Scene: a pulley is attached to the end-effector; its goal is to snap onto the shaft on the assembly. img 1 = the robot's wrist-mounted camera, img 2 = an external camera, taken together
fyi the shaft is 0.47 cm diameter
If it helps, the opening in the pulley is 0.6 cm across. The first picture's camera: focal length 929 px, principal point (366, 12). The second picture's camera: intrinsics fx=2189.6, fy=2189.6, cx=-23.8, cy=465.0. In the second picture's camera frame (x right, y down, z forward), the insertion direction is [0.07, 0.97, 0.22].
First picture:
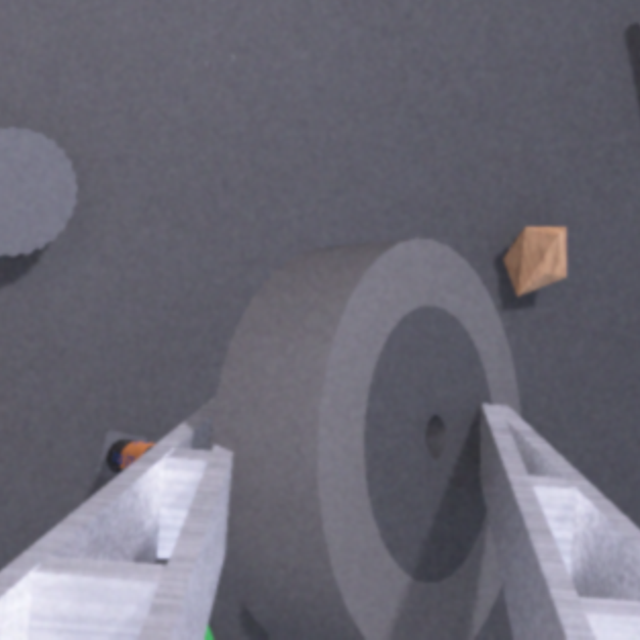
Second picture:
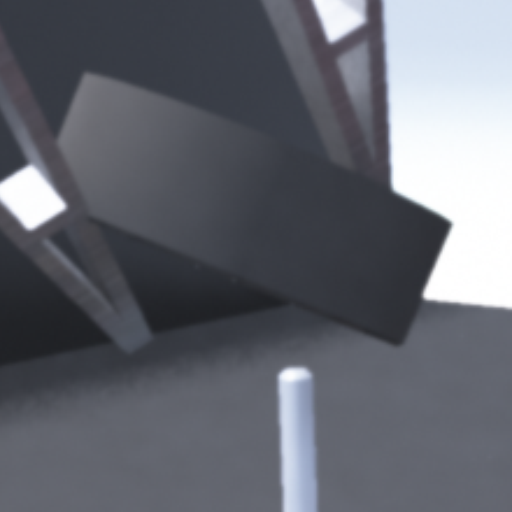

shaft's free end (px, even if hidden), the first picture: (336, 495)
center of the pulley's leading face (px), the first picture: (332, 432)
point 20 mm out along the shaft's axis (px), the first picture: (395, 506)
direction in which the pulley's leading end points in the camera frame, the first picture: [-0.82, 0.21, 0.53]
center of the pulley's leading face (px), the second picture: (216, 273)
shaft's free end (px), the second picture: (295, 370)
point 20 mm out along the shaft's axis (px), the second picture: (290, 232)
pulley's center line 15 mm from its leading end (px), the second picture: (256, 178)
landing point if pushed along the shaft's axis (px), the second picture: (220, 364)
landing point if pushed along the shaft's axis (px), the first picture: (297, 430)
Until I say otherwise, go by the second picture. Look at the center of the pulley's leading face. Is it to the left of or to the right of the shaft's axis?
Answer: left
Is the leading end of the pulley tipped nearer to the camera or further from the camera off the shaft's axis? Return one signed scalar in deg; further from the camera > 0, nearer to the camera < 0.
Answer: -8
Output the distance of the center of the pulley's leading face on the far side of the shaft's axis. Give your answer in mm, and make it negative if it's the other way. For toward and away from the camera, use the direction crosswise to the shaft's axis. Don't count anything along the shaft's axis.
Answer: 7.4
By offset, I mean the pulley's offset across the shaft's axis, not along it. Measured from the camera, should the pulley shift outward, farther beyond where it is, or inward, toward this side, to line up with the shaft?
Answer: Inward
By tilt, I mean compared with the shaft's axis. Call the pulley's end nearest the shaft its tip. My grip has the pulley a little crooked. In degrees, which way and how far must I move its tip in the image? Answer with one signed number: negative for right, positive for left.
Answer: -25°
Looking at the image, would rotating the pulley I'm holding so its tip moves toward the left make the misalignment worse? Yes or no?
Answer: Yes
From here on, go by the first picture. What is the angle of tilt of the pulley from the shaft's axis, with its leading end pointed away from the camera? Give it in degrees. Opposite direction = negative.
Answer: -26
